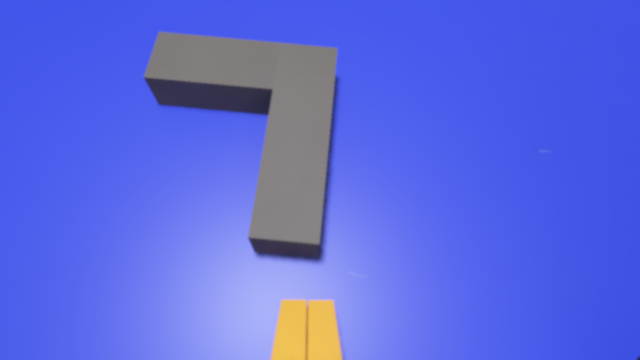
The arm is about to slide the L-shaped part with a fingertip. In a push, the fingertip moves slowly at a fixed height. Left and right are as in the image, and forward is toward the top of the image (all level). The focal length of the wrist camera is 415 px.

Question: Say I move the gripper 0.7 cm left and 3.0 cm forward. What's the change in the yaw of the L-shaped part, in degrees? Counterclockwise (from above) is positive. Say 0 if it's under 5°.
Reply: 0

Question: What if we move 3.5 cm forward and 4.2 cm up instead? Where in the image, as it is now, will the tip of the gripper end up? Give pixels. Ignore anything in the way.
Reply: (309, 149)

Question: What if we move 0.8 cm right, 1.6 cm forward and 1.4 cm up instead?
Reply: (333, 249)
